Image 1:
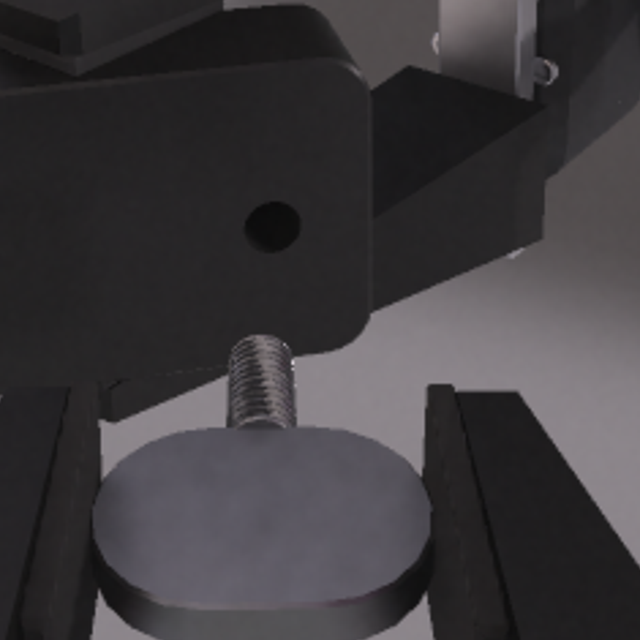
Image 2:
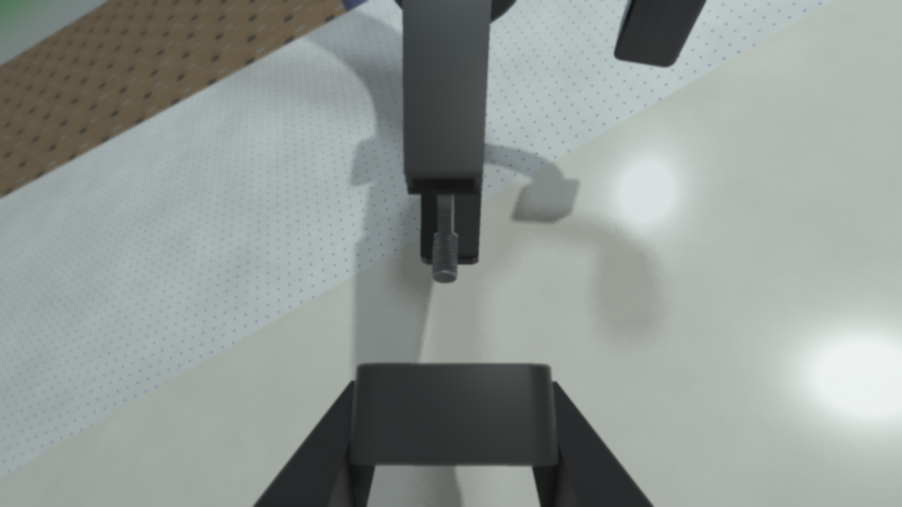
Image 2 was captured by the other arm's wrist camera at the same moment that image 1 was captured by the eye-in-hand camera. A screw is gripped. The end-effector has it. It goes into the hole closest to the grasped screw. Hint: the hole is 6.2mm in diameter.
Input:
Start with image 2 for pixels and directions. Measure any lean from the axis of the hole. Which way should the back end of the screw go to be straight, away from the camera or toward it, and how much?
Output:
Toward the camera, 10.4 degrees.
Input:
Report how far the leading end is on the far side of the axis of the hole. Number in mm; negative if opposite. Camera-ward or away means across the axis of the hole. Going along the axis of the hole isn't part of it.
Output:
5.0
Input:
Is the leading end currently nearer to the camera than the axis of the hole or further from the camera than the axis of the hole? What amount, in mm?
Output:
Further, 5.0 mm
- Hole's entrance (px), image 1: x=272, y=227
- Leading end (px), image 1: x=261, y=360
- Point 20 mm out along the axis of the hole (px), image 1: x=315, y=343
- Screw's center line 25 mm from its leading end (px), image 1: x=261, y=580
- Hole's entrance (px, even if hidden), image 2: x=449, y=366
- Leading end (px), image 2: x=444, y=278
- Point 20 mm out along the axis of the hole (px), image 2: x=449, y=271
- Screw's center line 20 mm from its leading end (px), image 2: x=446, y=207
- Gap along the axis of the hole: 19.8 mm
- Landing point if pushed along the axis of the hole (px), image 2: x=443, y=368
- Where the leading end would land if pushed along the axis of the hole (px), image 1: x=226, y=242
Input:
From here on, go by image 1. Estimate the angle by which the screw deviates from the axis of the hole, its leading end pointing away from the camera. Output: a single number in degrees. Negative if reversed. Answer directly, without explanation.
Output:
3.4
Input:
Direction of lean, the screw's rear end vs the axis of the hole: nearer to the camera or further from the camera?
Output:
Nearer
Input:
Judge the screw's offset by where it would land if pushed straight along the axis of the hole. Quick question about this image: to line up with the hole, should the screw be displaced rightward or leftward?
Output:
It should be displaced rightward.
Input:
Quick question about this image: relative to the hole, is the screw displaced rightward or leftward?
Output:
It's displaced leftward.
